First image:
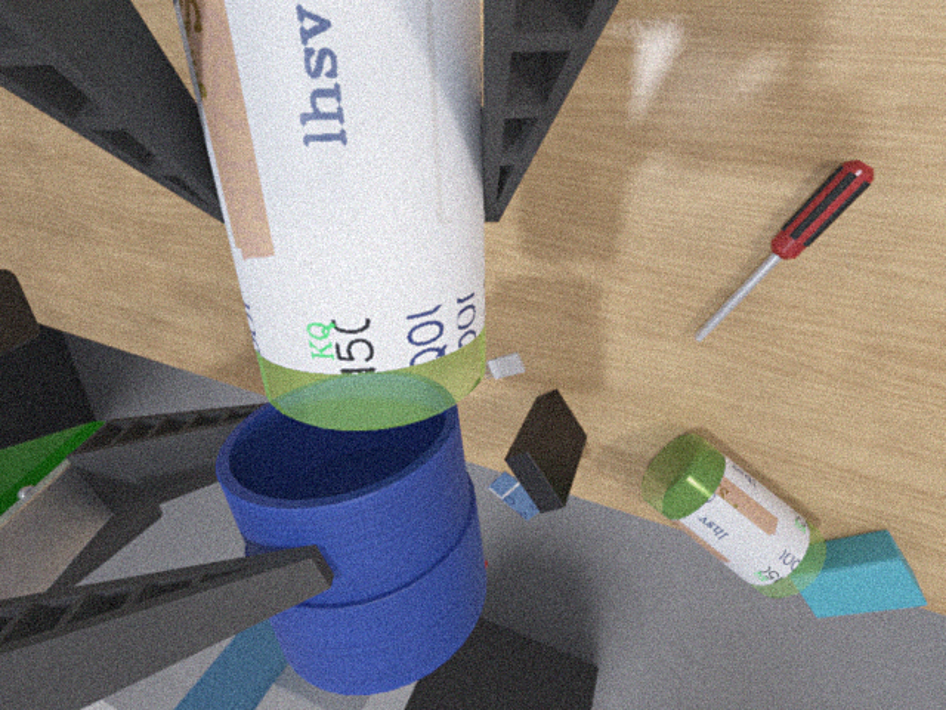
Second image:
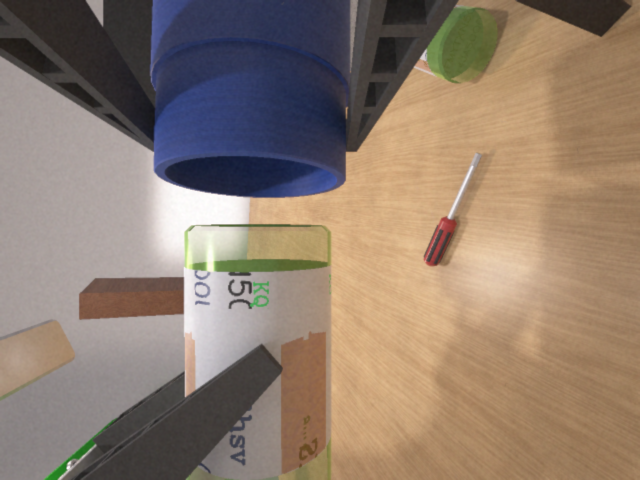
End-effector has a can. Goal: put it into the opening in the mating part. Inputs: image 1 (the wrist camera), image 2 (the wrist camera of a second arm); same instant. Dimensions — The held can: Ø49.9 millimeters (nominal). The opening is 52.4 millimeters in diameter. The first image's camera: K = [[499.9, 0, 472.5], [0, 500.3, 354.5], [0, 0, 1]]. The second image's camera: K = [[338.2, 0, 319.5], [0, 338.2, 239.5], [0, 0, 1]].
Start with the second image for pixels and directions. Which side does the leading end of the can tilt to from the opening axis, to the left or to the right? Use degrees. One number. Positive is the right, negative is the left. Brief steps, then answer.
Leading end at [260, 225]
50 mm back along its center line: [261, 367]
If it were straight, that would be at [258, 371]
The difference has a component of 2.6 px to the right
At about 2.92 px/mm, that's 2.6 / 2.92 = 0.9 mm
Its rear end leans asin(0.9 / 50) = 1° that way, so its leading end points to the left
Answer: -1

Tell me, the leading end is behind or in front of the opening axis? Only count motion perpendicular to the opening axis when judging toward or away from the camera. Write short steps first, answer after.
The second image: leading end at [260, 225], opening at [254, 181]
The first image: leading end at [379, 374], opening at [341, 425]
Let g be the gap along the axis, d the offset away from the second image's camera, and s the offset to the right in the second image
s ≈ 2.0 mm
In the second image it looks 15.3 mm out along the axis: 0.97 g + 0.23 d = 15.3
In the first image it looks 11.2 mm across the axis (right is positive): 0.86 d + 0.51 s = 11.2
Solving: g = 13.0 mm, d = 11.8 mm
Answer: Behind

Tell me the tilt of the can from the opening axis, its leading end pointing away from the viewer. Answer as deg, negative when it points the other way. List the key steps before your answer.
Leading end at [260, 225]
50 mm back along its center line: [261, 367]
If it were straight, that would be at [258, 371]
The difference has a component of 3.5 px away from the viewer
At about 0.9 px/mm, that's 3.5 / 0.9 = 3.9 mm
Its rear end leans asin(3.9 / 50) = 4° that way, so its leading end points toward the viewer
Answer: -4

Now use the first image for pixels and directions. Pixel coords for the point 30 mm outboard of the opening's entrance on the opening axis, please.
[311, 312]

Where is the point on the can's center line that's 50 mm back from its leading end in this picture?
[351, 143]

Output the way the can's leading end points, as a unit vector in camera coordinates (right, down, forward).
[0.03, 0.90, 0.43]

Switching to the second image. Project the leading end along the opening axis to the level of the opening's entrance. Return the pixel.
[260, 189]

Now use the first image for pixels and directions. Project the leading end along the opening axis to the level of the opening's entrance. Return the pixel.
[389, 421]

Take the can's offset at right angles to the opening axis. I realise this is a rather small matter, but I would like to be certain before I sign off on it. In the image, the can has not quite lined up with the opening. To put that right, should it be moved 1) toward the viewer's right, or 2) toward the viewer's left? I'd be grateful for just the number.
2

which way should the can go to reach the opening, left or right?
left
